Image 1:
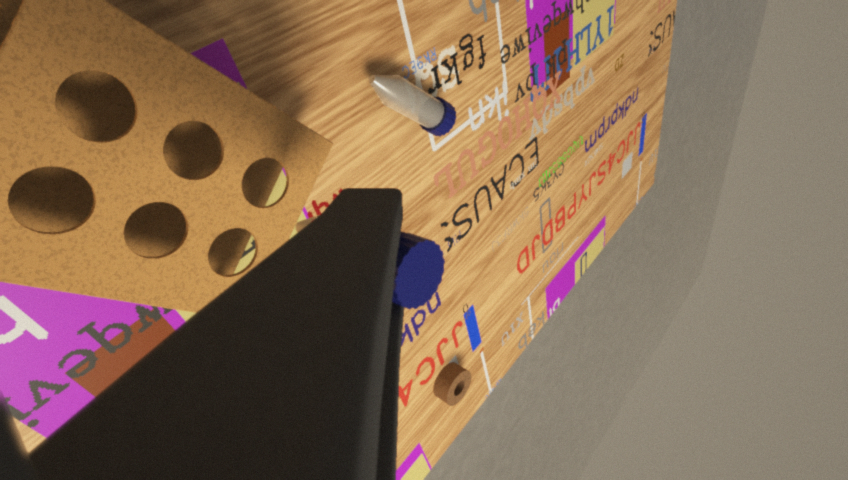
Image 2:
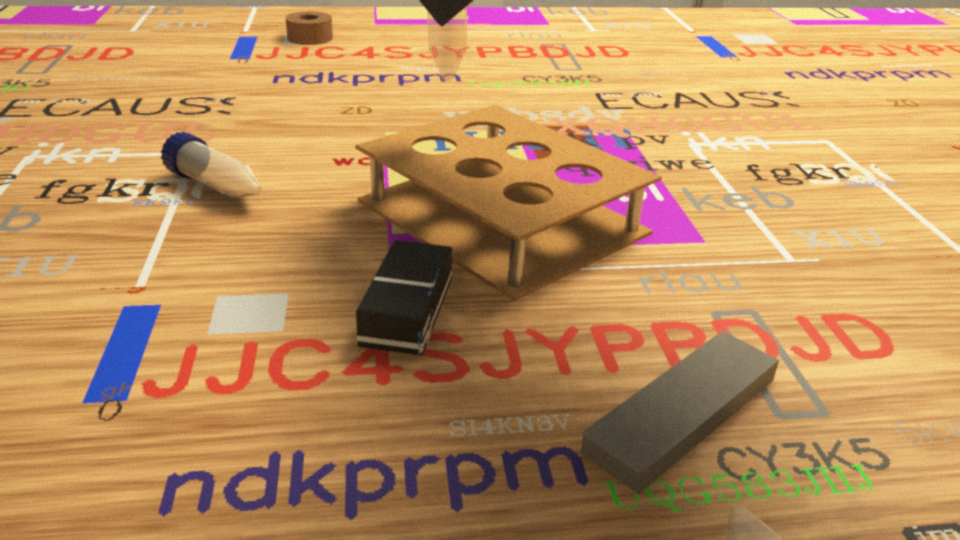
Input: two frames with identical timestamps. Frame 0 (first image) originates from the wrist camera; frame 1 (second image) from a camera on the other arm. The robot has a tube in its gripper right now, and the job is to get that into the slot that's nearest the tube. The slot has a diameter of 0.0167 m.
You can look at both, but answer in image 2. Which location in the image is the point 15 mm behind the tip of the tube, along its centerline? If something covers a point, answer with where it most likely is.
(447, 38)
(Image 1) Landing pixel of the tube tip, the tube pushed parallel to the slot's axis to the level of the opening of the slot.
(260, 205)
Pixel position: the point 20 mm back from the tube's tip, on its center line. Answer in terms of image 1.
(342, 243)
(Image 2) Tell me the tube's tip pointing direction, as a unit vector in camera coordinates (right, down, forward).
[-0.01, 0.81, 0.59]
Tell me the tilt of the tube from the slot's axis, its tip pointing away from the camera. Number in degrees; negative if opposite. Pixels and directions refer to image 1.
2.0
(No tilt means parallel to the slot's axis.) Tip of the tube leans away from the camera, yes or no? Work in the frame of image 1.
Yes
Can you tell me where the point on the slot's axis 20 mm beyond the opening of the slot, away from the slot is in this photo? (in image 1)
(301, 199)
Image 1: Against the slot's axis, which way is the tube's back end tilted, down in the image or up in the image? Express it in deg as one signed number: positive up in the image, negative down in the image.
3.6
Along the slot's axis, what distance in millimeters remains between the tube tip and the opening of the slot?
22.7 mm
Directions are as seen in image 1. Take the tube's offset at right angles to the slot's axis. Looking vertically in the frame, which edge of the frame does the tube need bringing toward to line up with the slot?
The top edge
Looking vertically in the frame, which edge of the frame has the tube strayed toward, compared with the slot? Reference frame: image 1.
The bottom edge
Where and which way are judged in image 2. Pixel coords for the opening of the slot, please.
(434, 144)
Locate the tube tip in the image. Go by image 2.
(448, 79)
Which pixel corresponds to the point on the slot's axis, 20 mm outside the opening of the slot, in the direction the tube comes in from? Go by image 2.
(434, 92)
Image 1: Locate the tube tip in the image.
(300, 226)
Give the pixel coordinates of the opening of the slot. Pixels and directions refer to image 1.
(266, 183)
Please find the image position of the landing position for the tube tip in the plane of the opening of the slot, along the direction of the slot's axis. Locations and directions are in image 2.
(447, 138)
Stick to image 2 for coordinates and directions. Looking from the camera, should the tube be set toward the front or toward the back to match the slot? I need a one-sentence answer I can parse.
It should be set toward the front.
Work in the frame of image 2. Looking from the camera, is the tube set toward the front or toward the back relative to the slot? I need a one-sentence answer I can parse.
It is set toward the back.
